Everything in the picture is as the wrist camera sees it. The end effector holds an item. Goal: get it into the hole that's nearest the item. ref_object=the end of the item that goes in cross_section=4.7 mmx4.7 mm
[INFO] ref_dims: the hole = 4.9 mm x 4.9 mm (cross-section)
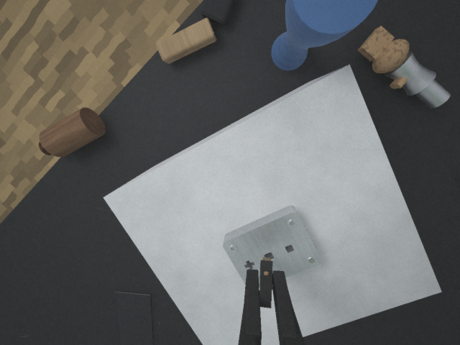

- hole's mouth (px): [269, 256]
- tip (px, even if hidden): [266, 261]
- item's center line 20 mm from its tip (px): [265, 280]
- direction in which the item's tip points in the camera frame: [0.17, -0.10, 0.98]
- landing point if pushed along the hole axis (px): [265, 251]
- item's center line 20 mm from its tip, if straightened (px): [269, 286]
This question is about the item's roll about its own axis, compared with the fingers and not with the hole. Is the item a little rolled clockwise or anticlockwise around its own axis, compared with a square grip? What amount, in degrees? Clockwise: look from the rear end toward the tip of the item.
Hard to tell from this view: probably between 5° clockwise and 29° anticlockwise. I'd look again from closer, or from another side.
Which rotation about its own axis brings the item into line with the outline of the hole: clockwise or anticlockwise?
anticlockwise
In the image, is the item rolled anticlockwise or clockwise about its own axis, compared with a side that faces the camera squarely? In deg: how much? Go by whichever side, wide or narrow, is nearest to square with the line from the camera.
Unclear from this view: probably between 28° clockwise and 7° anticlockwise. A closer look or another angle would help.
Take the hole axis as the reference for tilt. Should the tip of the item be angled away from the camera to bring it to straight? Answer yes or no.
no
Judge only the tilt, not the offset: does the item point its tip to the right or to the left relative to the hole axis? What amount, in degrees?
4° right
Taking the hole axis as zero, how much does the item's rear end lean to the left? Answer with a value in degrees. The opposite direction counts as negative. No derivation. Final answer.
4
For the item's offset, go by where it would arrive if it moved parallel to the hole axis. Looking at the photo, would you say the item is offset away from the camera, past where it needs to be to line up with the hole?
No
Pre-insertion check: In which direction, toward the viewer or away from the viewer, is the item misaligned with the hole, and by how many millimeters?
Toward the viewer, 3.8 mm
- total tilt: 10°
